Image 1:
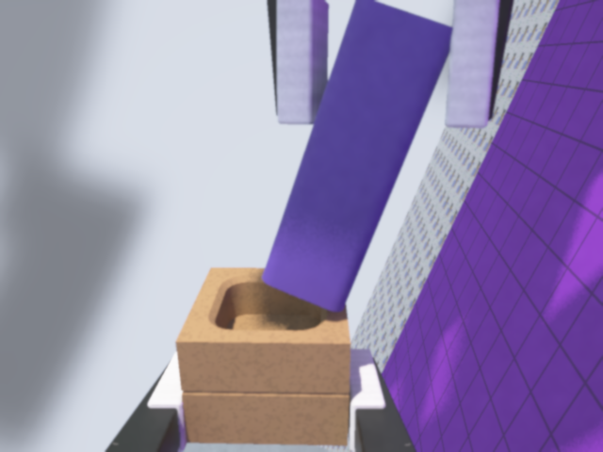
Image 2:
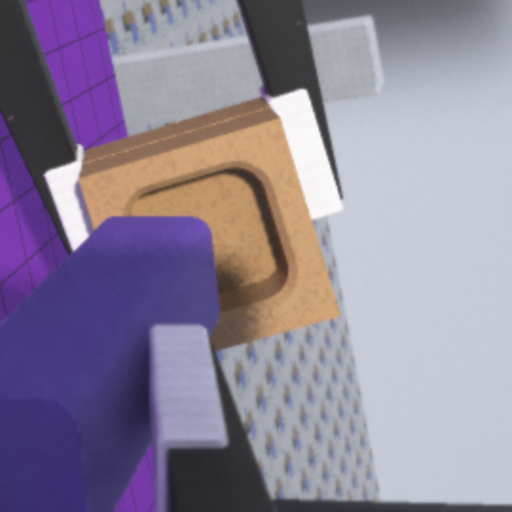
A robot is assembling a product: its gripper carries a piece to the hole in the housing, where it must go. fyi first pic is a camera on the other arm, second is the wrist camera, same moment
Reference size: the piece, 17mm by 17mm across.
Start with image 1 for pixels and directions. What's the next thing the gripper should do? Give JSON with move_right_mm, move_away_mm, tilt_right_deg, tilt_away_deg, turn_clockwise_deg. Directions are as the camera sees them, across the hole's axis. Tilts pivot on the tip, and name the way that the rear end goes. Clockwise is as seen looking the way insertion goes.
{"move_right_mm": -7.9, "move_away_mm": 0.4, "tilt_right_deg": -19, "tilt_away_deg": 1, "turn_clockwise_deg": -11}
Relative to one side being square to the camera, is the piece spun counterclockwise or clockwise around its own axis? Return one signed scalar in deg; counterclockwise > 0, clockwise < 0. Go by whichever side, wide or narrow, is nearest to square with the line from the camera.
-3
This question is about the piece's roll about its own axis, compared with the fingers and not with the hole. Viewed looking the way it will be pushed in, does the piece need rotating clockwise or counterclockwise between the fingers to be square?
clockwise
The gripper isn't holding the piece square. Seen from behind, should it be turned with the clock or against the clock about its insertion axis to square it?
It should be turned with the clock.
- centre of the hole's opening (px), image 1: [270, 299]
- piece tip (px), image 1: [308, 280]
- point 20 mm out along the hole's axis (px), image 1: [267, 208]
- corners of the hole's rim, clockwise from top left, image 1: [228, 277], [320, 277], [321, 327], [210, 326]
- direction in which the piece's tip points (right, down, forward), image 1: [-0.31, 0.89, 0.34]
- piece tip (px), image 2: [159, 271]
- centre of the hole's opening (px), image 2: [209, 247]
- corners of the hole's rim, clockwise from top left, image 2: [121, 201], [256, 161], [297, 293], [163, 331]
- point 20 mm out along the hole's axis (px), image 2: [220, 291]
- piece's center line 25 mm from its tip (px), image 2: [100, 349]
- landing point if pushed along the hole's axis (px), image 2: [158, 262]
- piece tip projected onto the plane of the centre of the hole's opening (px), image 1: [308, 300]
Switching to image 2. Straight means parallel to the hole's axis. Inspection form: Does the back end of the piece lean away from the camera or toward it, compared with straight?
The back end leans 3° away from the camera.
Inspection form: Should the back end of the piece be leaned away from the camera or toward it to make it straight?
The back end should be leaned 3° toward the camera.
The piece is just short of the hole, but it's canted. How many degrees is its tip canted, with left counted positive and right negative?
-18°
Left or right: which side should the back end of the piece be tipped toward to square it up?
Right
